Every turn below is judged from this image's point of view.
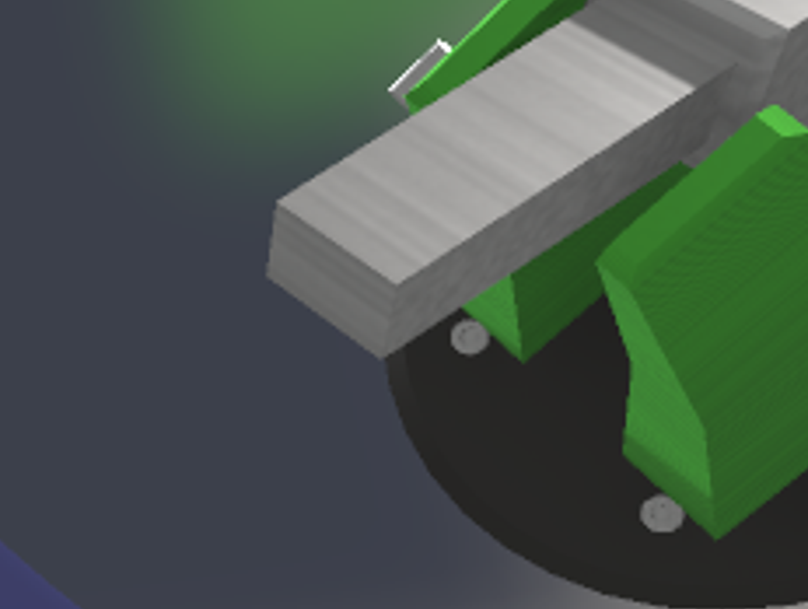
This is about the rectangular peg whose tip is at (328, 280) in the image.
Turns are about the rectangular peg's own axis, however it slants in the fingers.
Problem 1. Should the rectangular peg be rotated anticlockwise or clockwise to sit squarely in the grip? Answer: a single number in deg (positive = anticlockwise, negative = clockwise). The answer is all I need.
-13

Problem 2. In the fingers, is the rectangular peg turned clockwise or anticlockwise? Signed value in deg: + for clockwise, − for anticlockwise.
-13
